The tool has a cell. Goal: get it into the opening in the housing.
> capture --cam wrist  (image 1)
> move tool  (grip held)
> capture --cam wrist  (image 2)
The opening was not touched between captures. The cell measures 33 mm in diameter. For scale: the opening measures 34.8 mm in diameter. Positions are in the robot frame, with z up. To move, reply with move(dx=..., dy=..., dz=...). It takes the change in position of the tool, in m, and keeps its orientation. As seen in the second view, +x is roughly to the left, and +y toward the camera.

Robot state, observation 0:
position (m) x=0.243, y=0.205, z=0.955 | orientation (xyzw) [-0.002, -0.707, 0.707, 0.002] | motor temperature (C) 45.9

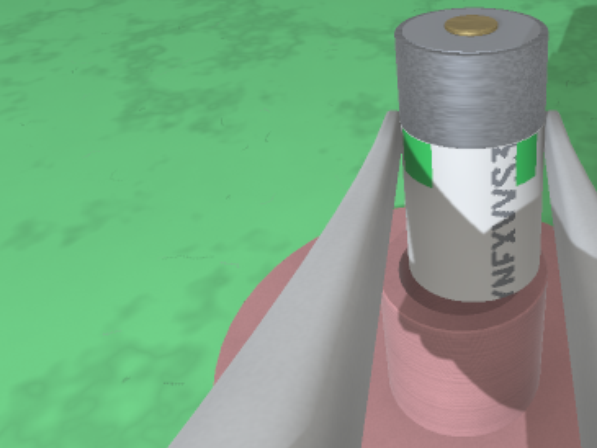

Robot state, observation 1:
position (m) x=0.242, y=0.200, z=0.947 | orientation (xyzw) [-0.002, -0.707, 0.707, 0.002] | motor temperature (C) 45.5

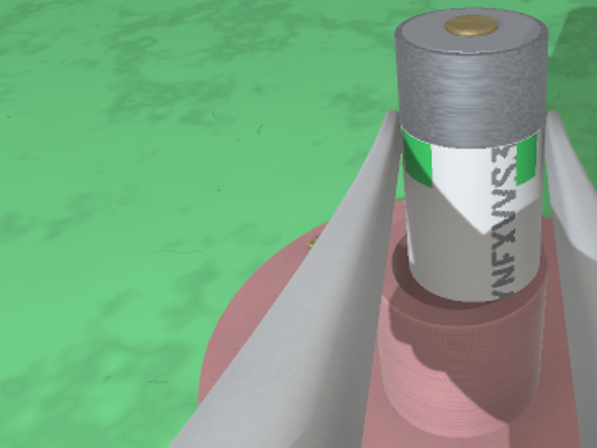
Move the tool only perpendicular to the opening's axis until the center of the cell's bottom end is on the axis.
move(dx=0.004, dy=-0.002, dz=0.000)

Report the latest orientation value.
[-0.002, -0.707, 0.707, 0.002]
